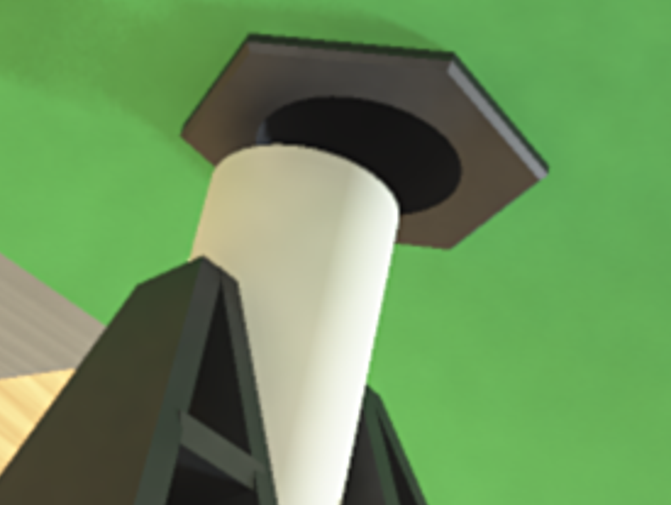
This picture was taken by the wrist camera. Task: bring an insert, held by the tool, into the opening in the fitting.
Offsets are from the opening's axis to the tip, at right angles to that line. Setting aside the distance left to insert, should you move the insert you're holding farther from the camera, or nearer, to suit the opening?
Nearer
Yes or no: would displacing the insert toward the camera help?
Yes
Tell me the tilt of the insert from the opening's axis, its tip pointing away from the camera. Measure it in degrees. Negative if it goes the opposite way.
1
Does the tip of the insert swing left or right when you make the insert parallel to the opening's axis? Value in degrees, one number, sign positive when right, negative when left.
0
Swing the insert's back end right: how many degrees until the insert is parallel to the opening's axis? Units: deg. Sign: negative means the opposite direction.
0
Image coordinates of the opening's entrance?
(358, 160)
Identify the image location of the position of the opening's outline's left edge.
(256, 137)
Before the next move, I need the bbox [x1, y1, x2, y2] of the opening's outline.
[256, 95, 461, 216]
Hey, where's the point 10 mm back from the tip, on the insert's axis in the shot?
(272, 335)
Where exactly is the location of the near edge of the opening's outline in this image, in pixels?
(373, 100)
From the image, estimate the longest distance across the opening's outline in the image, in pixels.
208 px
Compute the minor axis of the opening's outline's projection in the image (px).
115 px
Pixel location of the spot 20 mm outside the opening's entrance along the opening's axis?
(298, 441)
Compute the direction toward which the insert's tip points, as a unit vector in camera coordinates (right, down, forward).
[0.20, -0.89, 0.41]
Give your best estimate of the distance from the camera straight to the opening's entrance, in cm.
9.3 cm
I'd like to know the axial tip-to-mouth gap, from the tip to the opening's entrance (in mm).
2.4 mm
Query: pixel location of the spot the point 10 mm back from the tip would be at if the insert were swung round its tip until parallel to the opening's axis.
(273, 336)
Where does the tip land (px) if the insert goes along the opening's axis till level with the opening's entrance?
(311, 172)
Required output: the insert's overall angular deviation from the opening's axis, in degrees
1 deg
